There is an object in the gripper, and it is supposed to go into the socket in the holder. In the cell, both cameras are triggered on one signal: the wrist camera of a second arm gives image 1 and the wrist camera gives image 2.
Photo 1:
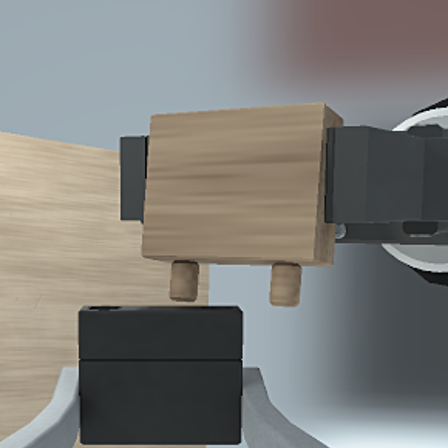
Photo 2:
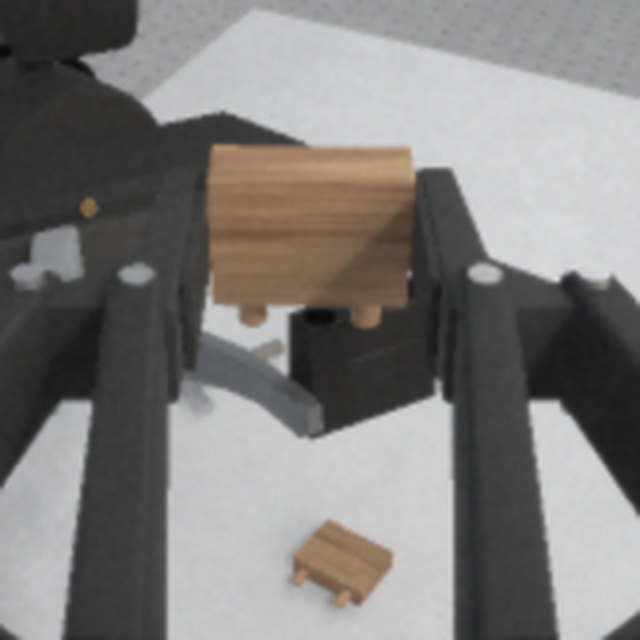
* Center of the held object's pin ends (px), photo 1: [231, 303]
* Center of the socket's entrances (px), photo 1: [160, 307]
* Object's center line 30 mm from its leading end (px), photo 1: [243, 135]
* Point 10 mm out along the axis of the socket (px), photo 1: [160, 251]
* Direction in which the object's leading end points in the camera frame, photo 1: [-0.07, 1.00, 0.01]
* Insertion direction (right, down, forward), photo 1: [0.00, 0.99, 0.16]
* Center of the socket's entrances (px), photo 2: [366, 302]
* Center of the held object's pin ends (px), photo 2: [308, 320]
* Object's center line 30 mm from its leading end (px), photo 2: [311, 181]
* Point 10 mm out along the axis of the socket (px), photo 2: [367, 254]
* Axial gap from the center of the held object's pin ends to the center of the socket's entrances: 0.6 mm
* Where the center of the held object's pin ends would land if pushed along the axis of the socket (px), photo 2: [308, 323]
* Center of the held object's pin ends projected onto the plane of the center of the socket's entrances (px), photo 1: [231, 307]
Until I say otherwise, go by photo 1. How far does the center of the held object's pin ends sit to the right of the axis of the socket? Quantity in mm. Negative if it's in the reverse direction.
12.6
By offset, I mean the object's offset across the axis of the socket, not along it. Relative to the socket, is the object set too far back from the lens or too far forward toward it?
Too far back from the lens, 1.6 mm.
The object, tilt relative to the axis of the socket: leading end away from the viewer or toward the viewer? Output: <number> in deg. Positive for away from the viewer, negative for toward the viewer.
-8.6
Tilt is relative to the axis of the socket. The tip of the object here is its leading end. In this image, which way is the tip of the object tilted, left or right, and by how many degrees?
Left, 3.6 degrees
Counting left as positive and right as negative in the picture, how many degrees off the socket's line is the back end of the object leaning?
-3.6°
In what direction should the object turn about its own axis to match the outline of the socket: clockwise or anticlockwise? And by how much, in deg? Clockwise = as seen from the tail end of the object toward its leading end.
Anticlockwise, 29.7°
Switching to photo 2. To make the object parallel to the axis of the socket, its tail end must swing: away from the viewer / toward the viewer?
Away
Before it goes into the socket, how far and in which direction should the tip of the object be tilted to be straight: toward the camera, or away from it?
9.3° toward the camera
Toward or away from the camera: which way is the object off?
Toward the camera
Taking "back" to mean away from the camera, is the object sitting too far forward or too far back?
too far forward
